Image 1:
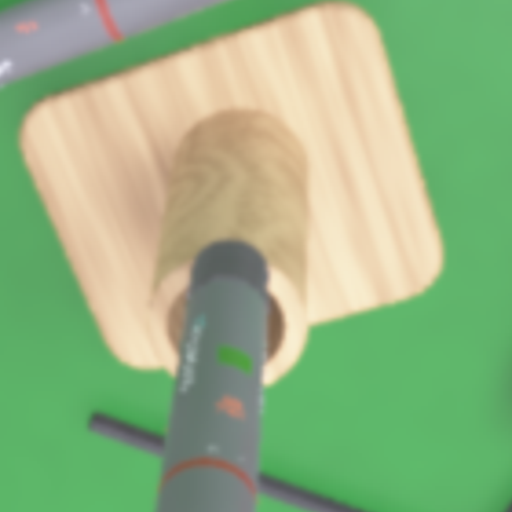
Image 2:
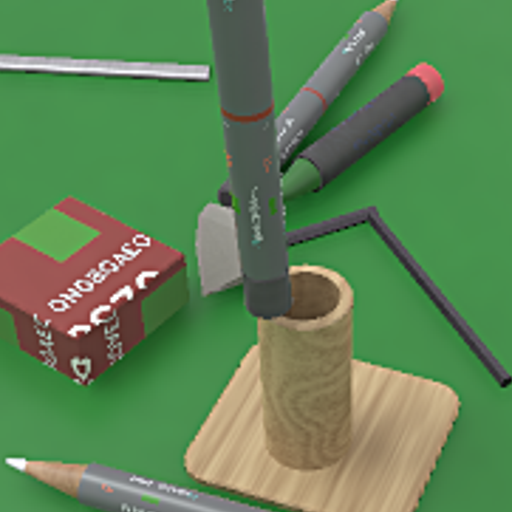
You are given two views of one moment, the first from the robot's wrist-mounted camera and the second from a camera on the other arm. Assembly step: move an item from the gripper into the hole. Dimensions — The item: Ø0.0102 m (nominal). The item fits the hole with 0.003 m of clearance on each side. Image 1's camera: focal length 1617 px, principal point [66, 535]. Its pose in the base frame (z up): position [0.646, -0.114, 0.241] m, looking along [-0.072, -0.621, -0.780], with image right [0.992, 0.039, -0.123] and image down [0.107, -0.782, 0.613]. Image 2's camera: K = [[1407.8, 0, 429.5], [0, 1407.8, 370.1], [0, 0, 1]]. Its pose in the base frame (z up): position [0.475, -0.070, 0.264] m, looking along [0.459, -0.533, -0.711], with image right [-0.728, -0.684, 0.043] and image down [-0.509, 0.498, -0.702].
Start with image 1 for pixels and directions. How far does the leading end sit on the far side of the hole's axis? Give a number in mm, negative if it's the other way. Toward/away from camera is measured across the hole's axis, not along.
-11

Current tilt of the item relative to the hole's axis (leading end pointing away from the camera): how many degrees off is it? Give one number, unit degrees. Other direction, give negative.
3

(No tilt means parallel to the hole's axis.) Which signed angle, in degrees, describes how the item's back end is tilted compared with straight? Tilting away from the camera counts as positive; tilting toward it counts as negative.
-3°

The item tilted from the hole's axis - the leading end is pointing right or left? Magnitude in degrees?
0 degrees
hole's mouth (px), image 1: [225, 327]
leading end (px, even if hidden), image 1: [230, 272]
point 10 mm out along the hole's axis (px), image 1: [222, 366]
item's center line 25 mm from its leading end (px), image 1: [220, 364]
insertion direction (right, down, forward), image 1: [0.12, -0.61, 0.78]
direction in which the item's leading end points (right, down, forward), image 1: [0.13, -0.57, 0.82]
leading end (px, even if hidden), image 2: [269, 305]
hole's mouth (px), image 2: [304, 295]
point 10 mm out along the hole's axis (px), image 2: [303, 261]
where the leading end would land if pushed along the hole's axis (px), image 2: [269, 319]
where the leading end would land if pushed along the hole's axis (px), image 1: [231, 256]

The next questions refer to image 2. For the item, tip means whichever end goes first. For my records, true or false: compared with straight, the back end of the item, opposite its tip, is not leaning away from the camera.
True

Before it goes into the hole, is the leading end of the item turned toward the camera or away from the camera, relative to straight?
away
